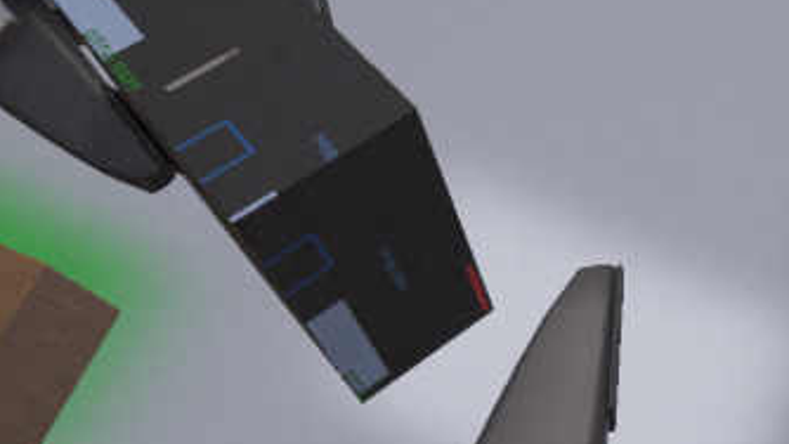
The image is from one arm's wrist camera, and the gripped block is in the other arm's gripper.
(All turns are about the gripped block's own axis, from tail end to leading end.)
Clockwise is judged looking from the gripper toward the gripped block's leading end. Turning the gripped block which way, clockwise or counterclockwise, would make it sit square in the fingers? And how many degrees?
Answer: 16° clockwise
